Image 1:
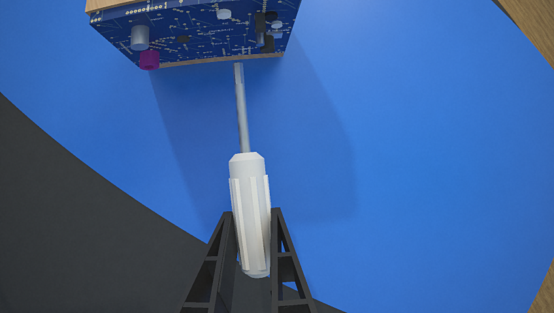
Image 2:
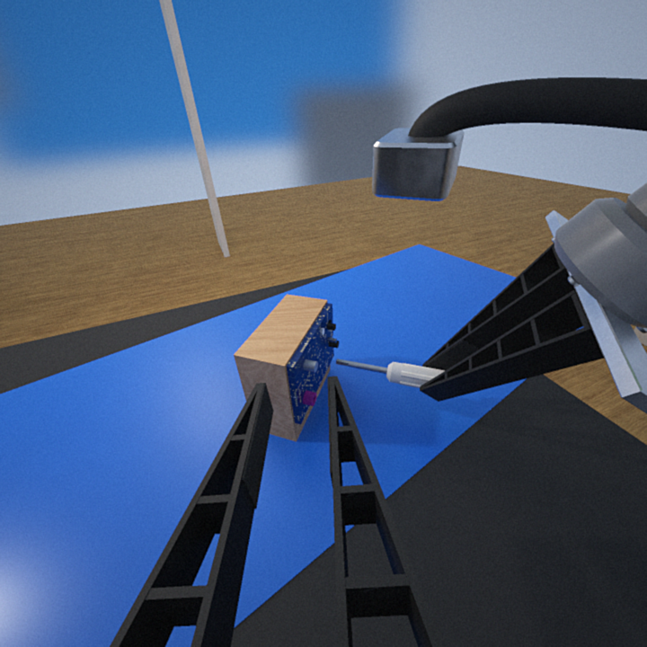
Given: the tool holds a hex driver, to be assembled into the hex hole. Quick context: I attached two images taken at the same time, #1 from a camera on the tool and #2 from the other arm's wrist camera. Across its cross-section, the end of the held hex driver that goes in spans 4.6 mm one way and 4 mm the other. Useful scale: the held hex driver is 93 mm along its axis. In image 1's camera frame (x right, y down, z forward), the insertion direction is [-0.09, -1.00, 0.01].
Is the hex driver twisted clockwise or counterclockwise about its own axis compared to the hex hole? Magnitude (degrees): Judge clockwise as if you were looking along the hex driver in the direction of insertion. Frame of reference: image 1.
Can't tell exactly from this view: probably between 2° clockwise and 41° counterclockwise. A closer look or another angle would help.
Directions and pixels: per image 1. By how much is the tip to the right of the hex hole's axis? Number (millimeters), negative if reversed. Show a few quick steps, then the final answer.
Tip at (237, 63), hex hole at (149, 67)
Gap along the axis ≈ 3.2 mm
Pushed straight in, it lands at (237, 56)
Its miss has a component of 88.5 px right
Scale that way ≈ 2.23 px/mm
Offset = 88.5 / 2.23 = 39.7 mm
Final answer: 39.7
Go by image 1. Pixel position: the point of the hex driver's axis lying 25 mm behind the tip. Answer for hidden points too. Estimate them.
(242, 118)
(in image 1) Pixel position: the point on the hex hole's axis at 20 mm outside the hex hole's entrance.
(149, 109)
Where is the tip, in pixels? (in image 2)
(336, 361)
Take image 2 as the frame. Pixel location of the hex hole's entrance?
(314, 399)
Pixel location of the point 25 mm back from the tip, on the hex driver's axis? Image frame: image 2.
(368, 367)
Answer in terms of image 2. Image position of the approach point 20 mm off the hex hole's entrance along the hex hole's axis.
(342, 406)
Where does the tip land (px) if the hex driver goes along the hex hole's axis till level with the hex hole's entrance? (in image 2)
(332, 360)
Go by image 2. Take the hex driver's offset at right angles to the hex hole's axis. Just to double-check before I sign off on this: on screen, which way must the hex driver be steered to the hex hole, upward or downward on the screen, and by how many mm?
Downward, 30.1 mm
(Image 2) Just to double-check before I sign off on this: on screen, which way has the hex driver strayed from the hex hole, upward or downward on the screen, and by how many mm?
Upward, 30.1 mm
